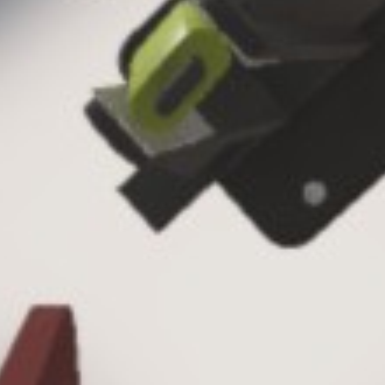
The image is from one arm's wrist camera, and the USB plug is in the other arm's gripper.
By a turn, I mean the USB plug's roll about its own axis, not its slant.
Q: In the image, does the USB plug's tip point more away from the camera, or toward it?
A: toward

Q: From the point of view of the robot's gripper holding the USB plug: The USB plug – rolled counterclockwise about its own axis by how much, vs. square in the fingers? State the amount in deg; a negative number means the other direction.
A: -5

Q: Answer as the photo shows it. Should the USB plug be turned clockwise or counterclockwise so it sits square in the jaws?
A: clockwise
